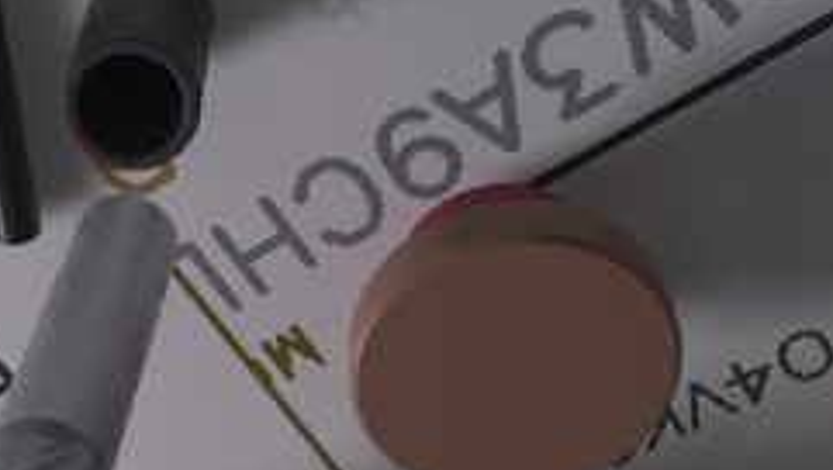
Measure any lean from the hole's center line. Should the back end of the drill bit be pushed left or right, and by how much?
Right, 4°
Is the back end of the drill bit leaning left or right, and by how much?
Left, 4°
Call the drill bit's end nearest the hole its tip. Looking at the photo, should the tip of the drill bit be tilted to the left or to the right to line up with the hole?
To the left.
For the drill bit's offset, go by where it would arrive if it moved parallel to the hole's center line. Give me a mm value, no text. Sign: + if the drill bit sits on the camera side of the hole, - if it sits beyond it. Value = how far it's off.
0.8
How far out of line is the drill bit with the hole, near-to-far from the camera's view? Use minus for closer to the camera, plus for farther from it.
-0.8 mm
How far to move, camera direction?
0.8 mm away from the camera.
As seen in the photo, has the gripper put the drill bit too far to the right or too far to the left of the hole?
It has put it too far to the right.
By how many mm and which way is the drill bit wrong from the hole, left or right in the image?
3.0 mm right
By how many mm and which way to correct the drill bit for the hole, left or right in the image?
3.0 mm left
